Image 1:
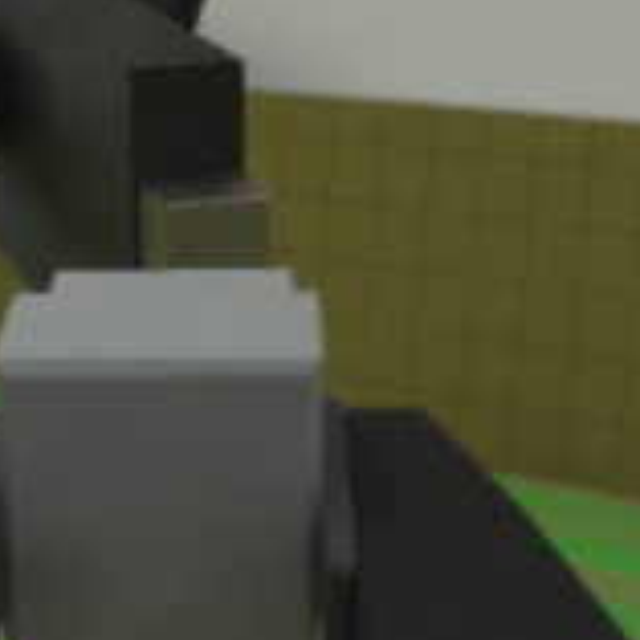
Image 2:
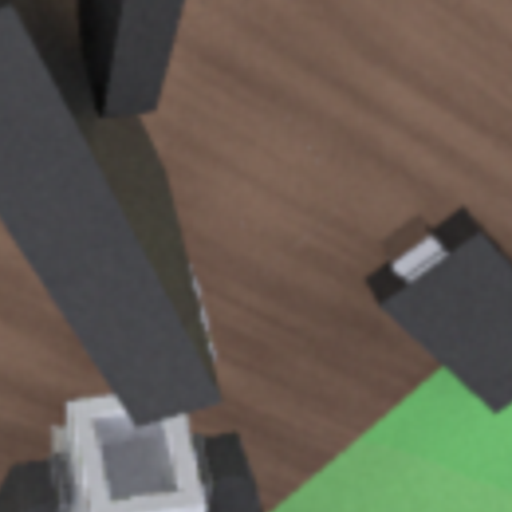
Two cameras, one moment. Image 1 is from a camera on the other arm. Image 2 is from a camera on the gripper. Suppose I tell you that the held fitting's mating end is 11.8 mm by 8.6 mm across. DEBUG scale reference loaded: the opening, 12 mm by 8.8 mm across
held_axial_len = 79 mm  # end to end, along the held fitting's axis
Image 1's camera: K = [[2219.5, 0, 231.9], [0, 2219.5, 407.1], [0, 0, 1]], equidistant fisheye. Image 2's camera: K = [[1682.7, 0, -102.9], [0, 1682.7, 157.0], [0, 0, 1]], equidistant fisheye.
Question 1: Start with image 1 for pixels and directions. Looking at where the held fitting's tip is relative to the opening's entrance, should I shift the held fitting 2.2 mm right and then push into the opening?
Not yet. That move goes the wrong way. Tilt the held fitting's rear end 18° right, pivoting on its tip. Move the held fitting 2.2 mm left. Then push it straight in.
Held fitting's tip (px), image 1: [220, 271]
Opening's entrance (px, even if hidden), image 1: [176, 402]
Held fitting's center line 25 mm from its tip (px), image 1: [138, 198]
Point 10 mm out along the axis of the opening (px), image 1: [182, 355]
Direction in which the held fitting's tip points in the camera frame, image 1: [0.30, 0.32, -0.90]
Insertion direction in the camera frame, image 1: [-0.02, 0.33, -0.94]
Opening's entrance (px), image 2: [136, 452]
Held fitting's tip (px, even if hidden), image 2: [171, 330]
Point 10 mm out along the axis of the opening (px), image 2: [141, 417]
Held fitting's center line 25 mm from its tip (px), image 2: [113, 223]
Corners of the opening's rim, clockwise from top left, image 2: [95, 417], [160, 407], [177, 488], [111, 498]
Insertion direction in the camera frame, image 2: [0.06, 0.59, 0.80]
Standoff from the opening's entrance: 31.1 mm
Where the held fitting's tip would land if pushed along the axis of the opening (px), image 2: [153, 450]
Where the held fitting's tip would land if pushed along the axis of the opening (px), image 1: [210, 400]
